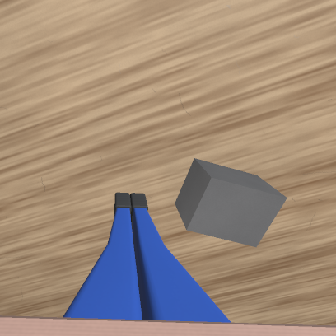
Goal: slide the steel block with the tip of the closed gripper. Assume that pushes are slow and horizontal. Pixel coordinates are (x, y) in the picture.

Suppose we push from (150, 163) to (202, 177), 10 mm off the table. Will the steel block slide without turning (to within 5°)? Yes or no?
No
